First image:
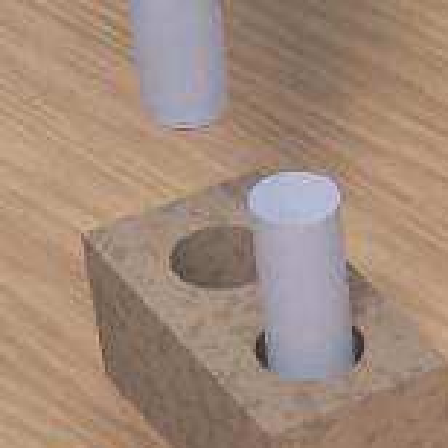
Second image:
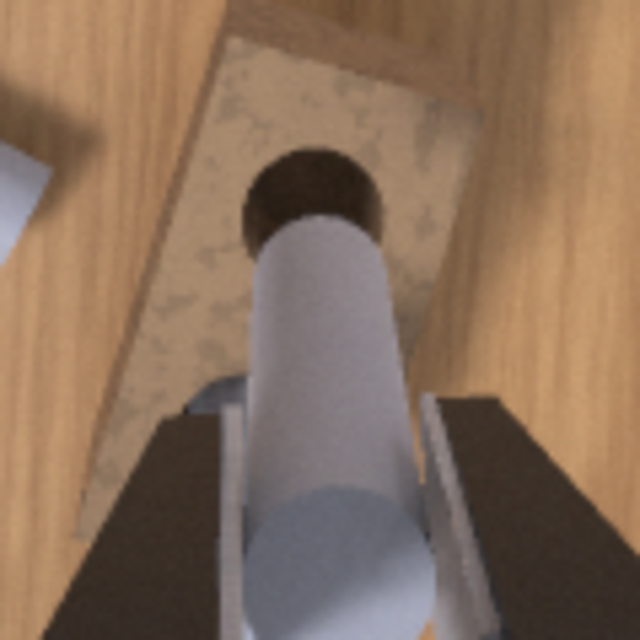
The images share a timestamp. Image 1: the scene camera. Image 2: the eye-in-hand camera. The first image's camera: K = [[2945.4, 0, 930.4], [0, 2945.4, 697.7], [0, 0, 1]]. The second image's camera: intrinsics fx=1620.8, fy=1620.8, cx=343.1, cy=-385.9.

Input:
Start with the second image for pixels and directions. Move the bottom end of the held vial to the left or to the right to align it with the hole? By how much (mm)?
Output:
right, 0.3 mm

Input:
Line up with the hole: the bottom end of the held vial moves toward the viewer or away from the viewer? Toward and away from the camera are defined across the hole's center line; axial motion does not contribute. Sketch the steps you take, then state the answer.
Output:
The second image: tip at (319, 280), hole at (313, 220)
The first image: tip at (186, 105), hole at (223, 257)
Let g be the gap along the axis, d the offset away from the second image's camera, and s the offset to the right in the second image
s ≈ -0.3 mm
In the second image it looks 6.5 mm out along the axis: 0.31 g + 0.95 d = 6.5
In the first image it looks 26.7 mm out along the axis: 0.8 g - 0.38 d + 0.47 s = 26.7
Solving: g = 31.9 mm, d = -3.6 mm
So: away

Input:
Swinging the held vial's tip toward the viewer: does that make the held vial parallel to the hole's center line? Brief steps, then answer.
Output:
Tip at (319, 280)
50 mm back along its center line: (334, 522)
If it were straight, that would be at (351, 497)
The difference has a component of 21.4 px away from the viewer
At about 12.19 px/mm, that's 21.4 / 12.19 = 1.8 mm
Its back end leans asin(1.8 / 50) = 2° that way, so its tip points toward the viewer
So: no

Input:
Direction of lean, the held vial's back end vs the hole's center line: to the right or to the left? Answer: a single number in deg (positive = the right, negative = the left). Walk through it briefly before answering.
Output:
Tip at (319, 280)
50 mm back along its center line: (334, 522)
If it were straight, that would be at (351, 497)
The difference has a component of 20.3 px to the left
At about 12.02 px/mm, that's 20.3 / 12.02 = 1.7 mm
Its back end leans asin(1.7 / 50) = 2° that way, so its tip points to the right
So: -2
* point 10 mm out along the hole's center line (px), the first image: (217, 212)
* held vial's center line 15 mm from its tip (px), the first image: (177, 35)
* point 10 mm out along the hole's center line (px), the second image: (316, 245)
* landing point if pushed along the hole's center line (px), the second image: (307, 193)
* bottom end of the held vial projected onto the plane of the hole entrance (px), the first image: (205, 251)

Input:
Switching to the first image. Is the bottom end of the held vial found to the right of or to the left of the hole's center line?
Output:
left

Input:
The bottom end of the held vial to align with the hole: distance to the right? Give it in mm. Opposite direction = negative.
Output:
3.0
